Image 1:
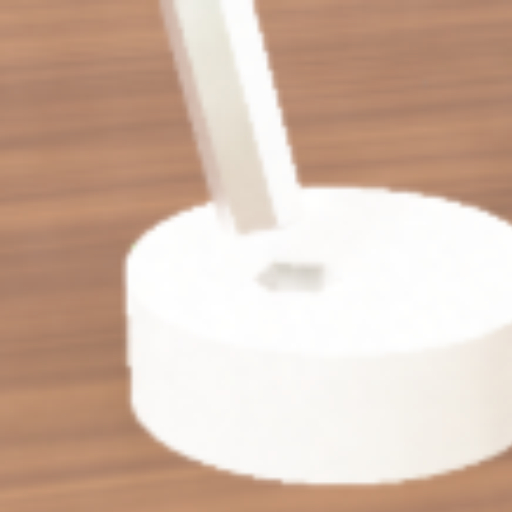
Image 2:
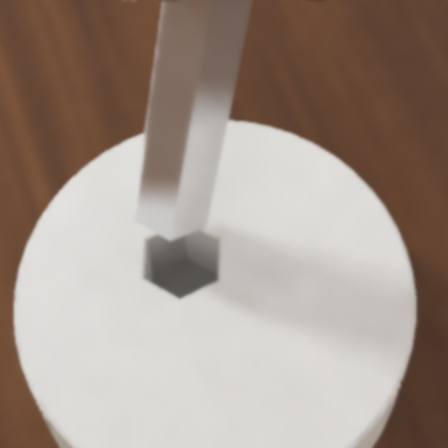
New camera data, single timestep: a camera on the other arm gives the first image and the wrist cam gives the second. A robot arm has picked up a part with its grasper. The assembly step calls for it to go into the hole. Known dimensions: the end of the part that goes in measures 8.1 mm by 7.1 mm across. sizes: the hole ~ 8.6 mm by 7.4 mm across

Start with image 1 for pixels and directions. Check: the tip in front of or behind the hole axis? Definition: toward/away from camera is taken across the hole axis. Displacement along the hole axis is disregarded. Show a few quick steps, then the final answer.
Image 1: tip at (264, 228), hole at (296, 277)
Image 2: tip at (170, 211), hole at (182, 258)
Let g be the gap along the axis, d the offset away from image 1's camera, and s the offset to the right in image 1
s ≈ -2.9 mm
In image 1 it looks 4.4 mm out along the axis: 0.93 g + 0.38 d = 4.4
In image 2 it looks -0.6 mm across the axis (right is positive): 1.0 d - 0.02 s = -0.6
Solving: g = 5.0 mm, d = -0.7 mm
Answer: in front

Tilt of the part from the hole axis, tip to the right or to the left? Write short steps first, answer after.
Tip at (264, 228)
10 mm back along its center line: (235, 120)
If it were straight, that would be at (262, 122)
The difference has a component of 26.3 px to the left
At about 10.99 px/mm, that's 26.3 / 10.99 = 2.4 mm
Its top leans asin(2.4 / 10) = 14° that way, so its tip points to the right
Answer: right

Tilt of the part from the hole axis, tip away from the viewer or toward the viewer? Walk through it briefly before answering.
If it were straight, the part would be seen about 69° from end-on
It's seen about 79° from end-on
Its top leans 79 - 69 = 10° away from the viewer, so its tip points toward the viewer
Answer: toward

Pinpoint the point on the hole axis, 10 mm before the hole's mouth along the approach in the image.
(294, 173)

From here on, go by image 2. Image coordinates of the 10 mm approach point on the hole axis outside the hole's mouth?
(177, 216)

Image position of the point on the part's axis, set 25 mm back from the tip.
(202, 22)

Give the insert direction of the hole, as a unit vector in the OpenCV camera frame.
[0.00, 0.53, 0.85]

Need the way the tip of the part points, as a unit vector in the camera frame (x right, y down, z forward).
[-0.15, 0.73, 0.67]

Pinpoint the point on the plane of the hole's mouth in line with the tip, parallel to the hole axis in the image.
(173, 232)

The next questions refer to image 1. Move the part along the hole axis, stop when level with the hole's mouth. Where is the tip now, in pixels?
(264, 280)

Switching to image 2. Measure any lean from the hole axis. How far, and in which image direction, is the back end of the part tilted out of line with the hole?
10° to the right

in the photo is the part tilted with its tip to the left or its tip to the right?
left

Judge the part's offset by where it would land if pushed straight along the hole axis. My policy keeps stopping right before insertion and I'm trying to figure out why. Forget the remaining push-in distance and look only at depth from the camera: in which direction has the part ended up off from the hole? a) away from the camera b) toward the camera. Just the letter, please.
a
